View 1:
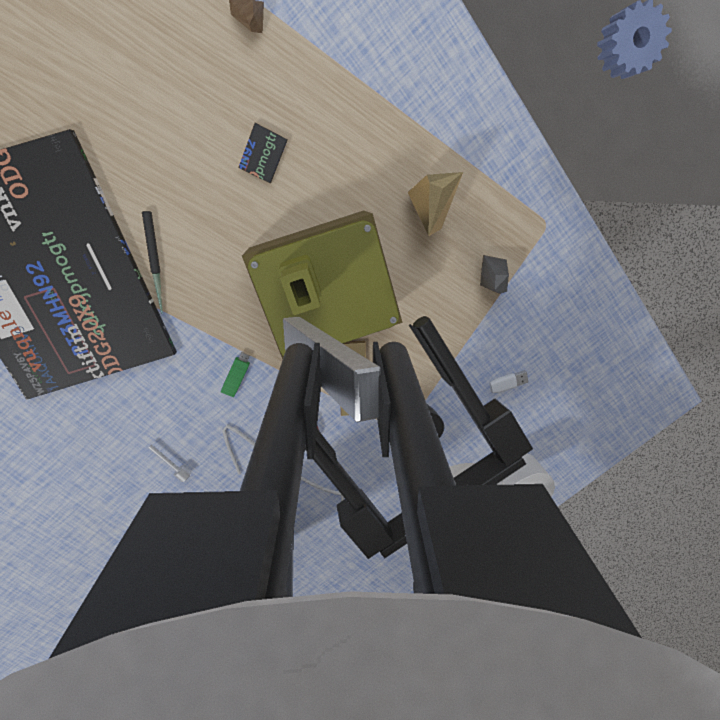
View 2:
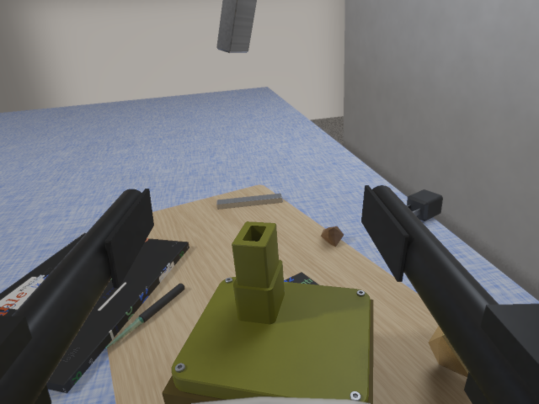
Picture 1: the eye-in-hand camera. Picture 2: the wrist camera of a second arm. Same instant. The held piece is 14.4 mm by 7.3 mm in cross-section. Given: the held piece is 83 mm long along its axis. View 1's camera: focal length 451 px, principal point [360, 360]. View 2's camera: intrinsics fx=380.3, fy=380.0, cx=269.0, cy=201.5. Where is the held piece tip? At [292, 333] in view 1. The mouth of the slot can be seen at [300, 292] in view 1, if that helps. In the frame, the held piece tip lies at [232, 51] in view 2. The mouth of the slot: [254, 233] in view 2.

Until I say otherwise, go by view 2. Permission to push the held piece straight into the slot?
Not yet. Tilt the held piece's back end 15 deg left and 5 deg to the far side, pivoting on its tip. Turn it 16 deg counterclockwise, as seen from its back end. Move the held piece 1.8 mm right and 3.3 mm to the near side. Then slide it straight in.
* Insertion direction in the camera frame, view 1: [-0.12, -0.35, 0.93]
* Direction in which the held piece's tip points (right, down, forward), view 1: [-0.38, -0.25, 0.89]
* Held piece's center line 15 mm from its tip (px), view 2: [238, 13]
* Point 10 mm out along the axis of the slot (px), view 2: [253, 216]
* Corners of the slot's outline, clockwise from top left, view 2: [251, 225], [266, 226], [258, 241], [242, 240]
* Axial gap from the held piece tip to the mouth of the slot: 89.2 mm
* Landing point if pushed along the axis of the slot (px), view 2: [251, 230]
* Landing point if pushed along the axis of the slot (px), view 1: [294, 290]
